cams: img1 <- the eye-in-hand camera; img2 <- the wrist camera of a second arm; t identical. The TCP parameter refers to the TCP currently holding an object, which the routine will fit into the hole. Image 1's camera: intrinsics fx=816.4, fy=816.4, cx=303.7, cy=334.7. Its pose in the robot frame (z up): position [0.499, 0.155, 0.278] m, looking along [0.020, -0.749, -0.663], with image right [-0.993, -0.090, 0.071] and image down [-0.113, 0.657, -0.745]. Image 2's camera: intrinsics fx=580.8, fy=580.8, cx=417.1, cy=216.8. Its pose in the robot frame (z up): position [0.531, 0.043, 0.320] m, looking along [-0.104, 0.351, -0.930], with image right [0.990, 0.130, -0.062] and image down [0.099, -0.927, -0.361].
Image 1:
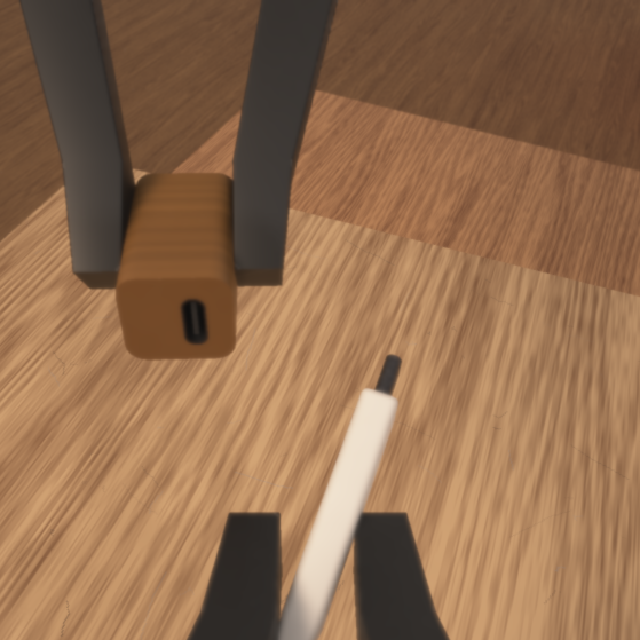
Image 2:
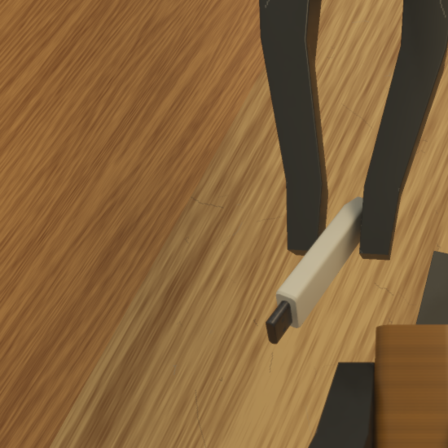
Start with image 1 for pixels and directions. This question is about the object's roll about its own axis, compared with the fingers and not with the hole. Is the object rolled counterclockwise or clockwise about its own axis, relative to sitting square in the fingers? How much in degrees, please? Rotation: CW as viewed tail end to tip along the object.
1 deg counterclockwise

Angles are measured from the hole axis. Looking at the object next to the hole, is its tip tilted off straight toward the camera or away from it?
Its tip is tilted off toward the camera.

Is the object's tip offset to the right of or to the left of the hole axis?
right

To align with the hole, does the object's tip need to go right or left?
left

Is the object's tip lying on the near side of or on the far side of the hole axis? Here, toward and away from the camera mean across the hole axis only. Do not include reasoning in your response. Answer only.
far side

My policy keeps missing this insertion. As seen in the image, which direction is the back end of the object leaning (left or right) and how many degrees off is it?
Left, 23 degrees

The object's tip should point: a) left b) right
a
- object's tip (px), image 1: (393, 363)
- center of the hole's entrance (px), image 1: (194, 322)
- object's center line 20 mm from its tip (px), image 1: (351, 482)
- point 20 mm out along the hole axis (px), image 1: (186, 424)
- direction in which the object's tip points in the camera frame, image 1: [0.35, -0.87, 0.34]
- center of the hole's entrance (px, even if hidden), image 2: (405, 334)
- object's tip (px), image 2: (270, 333)
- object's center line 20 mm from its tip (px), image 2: (315, 273)
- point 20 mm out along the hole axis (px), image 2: (406, 245)
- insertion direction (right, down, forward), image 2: [0.00, 0.92, -0.40]
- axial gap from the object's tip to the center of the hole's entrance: 1.8 mm
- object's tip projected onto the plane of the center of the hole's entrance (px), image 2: (270, 341)
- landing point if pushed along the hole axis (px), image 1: (392, 355)
